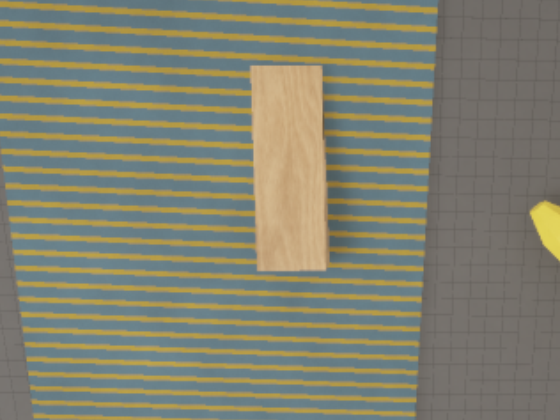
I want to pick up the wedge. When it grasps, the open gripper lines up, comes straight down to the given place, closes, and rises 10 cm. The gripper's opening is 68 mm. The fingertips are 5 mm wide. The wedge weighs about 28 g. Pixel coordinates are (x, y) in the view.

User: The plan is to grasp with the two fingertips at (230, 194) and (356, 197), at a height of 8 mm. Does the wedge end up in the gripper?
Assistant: Yes
